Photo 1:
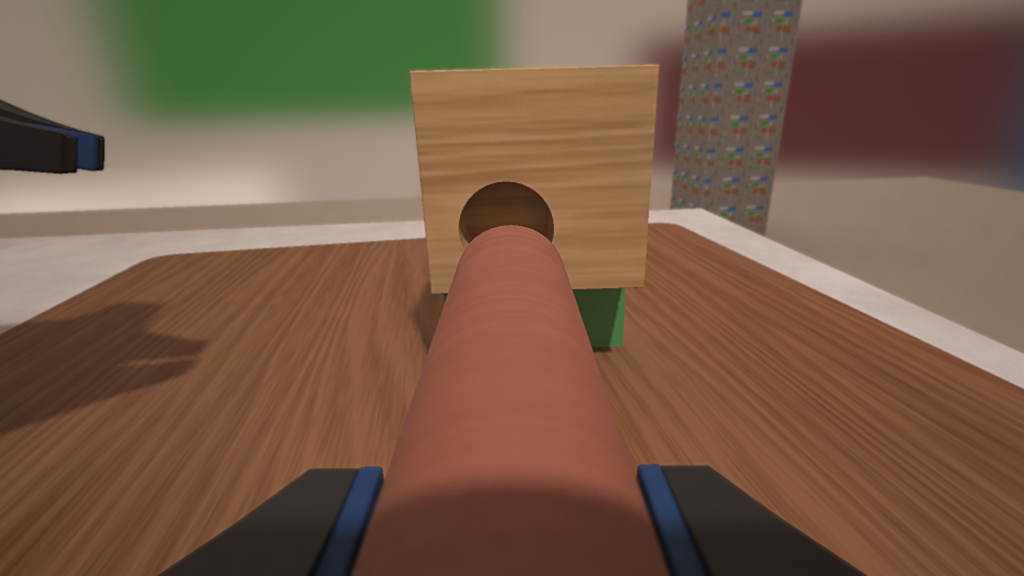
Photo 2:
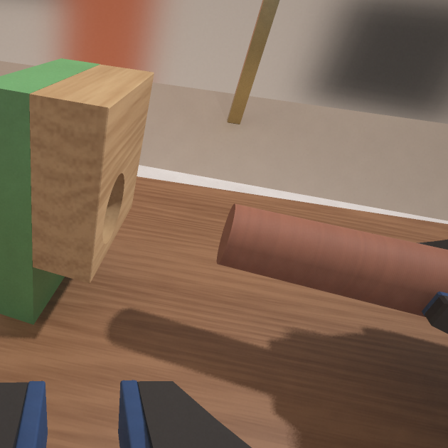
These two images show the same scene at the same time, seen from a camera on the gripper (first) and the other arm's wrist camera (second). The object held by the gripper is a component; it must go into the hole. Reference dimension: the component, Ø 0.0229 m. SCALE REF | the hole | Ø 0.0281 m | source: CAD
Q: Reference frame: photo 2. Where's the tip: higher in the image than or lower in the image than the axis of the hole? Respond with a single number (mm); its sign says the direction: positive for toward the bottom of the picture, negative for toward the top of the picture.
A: -0.5

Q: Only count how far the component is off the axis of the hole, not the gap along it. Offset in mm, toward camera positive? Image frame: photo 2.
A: -1.2 mm

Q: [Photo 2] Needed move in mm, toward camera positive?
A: 1.2 mm
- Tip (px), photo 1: (510, 278)
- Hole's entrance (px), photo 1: (506, 229)
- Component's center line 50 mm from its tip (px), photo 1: (510, 423)
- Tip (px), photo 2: (225, 234)
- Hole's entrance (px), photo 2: (114, 209)
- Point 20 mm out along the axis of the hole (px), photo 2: (164, 221)
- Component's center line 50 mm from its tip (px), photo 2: (377, 270)
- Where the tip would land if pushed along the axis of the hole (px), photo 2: (114, 207)
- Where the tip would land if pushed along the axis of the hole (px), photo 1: (510, 230)
